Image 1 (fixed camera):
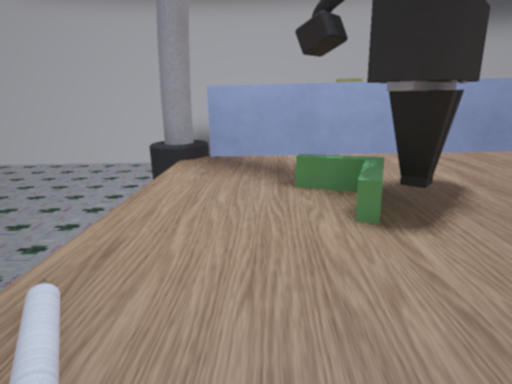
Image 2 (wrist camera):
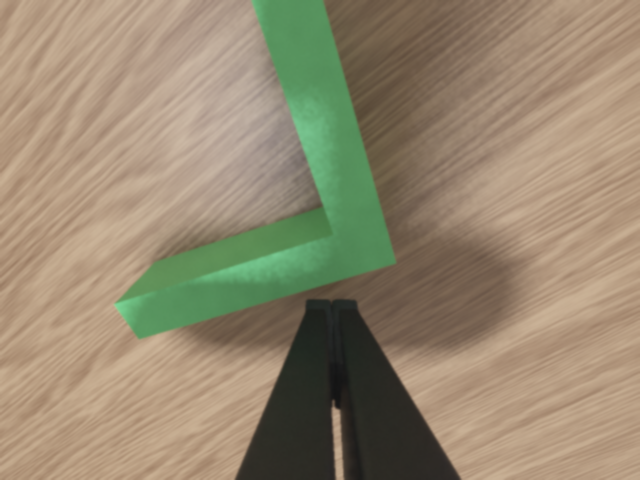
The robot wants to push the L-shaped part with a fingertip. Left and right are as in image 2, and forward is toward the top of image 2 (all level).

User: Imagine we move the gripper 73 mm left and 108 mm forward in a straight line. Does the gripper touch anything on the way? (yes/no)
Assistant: yes
